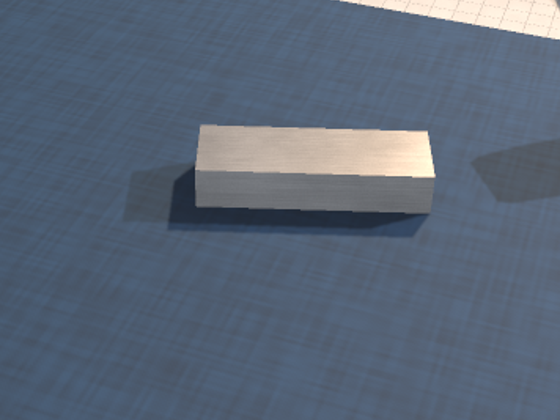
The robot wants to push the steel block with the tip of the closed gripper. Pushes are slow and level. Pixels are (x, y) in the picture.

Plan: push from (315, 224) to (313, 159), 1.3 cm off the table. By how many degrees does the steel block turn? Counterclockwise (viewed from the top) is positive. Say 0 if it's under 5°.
0
